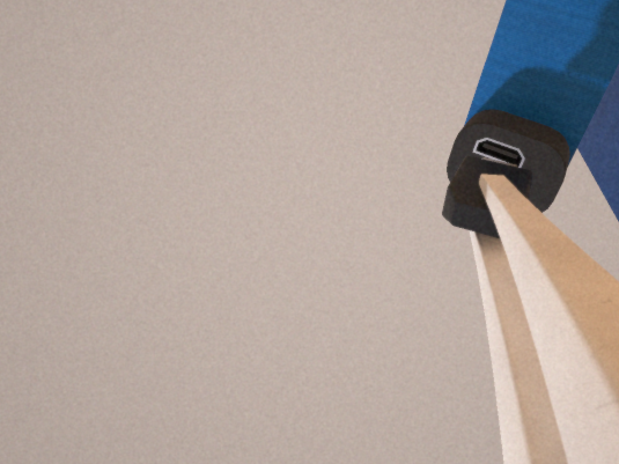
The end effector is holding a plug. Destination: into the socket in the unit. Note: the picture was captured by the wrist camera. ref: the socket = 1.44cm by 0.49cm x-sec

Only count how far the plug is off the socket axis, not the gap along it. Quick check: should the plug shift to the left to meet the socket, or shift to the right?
It should shift to the left.
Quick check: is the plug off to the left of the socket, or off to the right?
It's off to the right.
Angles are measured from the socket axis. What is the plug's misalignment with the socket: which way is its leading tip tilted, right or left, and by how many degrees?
Left, 2 degrees
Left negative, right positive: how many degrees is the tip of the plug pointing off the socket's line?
-2°
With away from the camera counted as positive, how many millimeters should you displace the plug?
-1 mm
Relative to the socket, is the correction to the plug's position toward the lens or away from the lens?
Toward the lens
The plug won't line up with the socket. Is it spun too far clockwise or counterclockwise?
It's spun 7° too far counterclockwise.
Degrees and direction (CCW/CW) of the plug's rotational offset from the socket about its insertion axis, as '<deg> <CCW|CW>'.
7 CCW
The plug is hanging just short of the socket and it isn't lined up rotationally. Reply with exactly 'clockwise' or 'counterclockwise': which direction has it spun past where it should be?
counterclockwise
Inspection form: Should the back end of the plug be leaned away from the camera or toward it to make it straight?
The back end should be leaned 6° away from the camera.
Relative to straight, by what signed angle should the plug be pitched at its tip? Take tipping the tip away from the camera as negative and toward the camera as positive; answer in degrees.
+6°
